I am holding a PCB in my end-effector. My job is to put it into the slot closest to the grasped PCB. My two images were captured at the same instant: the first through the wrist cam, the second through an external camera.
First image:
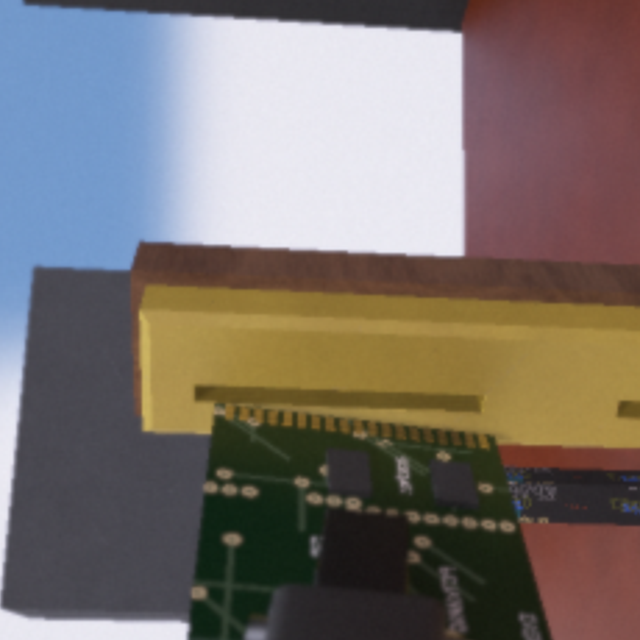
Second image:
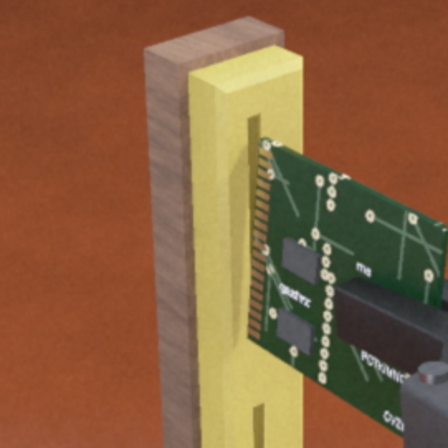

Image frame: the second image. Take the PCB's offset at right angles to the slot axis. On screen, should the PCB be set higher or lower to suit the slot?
higher
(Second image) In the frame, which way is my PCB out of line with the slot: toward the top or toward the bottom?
bottom
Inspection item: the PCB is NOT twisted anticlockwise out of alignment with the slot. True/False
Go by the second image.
True
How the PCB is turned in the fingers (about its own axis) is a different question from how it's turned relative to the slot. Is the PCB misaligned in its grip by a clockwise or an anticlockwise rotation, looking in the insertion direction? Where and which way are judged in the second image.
Clockwise
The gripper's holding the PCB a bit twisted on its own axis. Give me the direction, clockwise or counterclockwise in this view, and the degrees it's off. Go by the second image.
Clockwise, 5°
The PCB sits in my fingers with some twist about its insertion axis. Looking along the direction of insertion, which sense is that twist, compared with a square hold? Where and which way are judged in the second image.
Clockwise
